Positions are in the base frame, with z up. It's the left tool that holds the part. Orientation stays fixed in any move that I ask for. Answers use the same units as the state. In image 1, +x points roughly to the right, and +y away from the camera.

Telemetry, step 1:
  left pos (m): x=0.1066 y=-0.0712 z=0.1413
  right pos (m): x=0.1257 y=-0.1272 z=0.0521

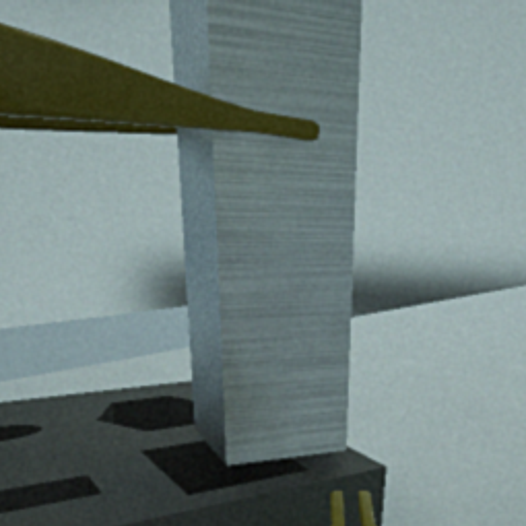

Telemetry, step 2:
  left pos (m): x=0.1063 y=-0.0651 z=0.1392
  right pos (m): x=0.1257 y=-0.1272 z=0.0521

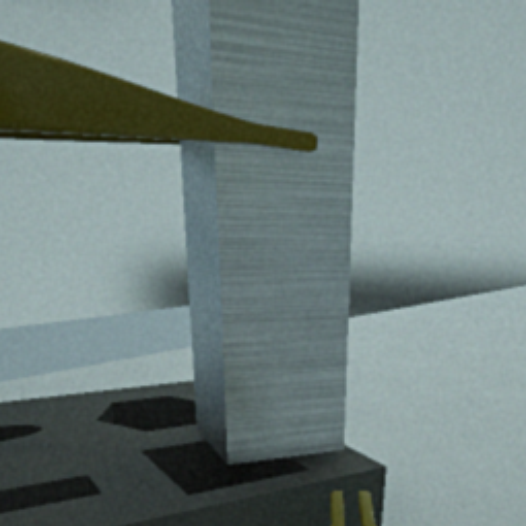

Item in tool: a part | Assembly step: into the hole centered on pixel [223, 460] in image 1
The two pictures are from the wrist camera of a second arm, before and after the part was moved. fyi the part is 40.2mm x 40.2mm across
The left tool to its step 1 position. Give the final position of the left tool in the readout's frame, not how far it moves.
x=0.1066 y=-0.0712 z=0.1413
